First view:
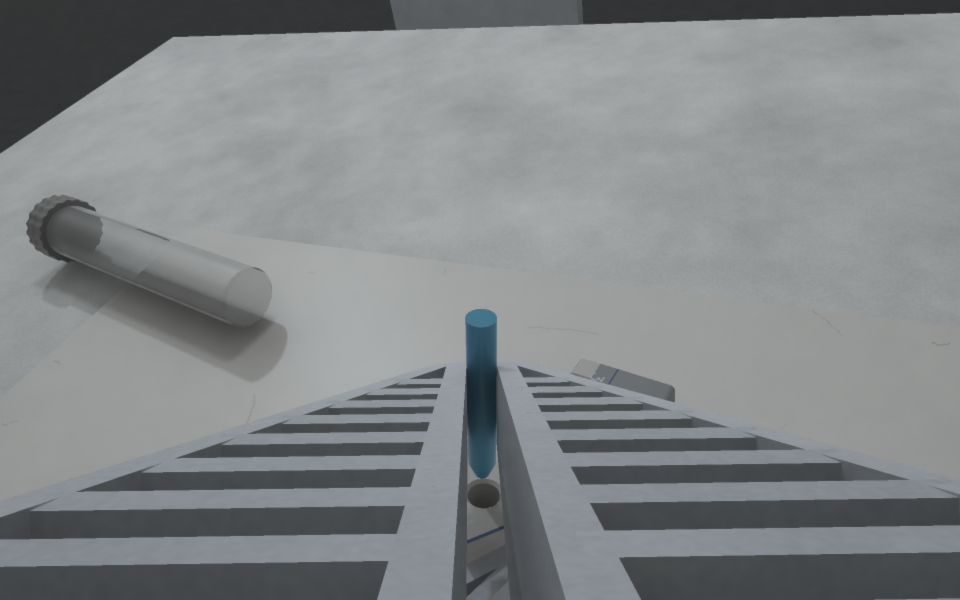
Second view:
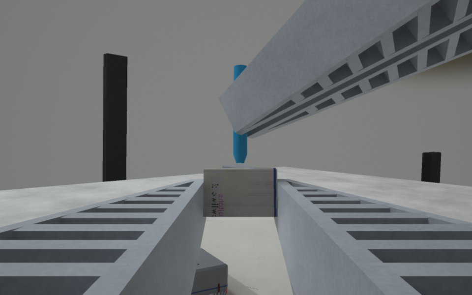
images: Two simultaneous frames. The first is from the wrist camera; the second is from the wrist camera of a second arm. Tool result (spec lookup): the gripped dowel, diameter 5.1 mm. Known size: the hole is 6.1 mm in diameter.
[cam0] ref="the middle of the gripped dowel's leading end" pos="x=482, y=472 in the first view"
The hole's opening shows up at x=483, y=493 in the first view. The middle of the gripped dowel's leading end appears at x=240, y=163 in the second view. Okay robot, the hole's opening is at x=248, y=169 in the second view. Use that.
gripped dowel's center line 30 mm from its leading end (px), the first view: x=481, y=344
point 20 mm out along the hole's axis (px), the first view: x=483, y=412
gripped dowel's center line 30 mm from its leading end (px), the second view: x=240, y=81
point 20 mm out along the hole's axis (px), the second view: x=247, y=113
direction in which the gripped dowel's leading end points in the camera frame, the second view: [-0.01, 0.99, -0.12]
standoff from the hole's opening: 2.2 mm
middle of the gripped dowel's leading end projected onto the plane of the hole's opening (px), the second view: x=240, y=169
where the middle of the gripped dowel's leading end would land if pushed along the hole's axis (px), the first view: x=482, y=481

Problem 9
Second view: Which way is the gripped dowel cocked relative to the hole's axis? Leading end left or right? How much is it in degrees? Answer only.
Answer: left, 0.4 deg

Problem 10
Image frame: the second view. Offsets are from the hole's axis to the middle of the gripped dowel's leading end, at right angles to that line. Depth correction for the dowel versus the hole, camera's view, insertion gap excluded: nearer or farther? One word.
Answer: nearer

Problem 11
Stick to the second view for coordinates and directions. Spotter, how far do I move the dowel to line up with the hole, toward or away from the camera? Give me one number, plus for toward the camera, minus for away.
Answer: +1.1 mm

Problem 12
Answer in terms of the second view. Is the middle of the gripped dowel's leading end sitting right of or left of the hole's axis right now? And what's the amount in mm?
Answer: left, 2.8 mm

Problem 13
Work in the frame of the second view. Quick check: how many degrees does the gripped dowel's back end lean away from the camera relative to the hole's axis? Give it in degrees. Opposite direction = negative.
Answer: -0.3
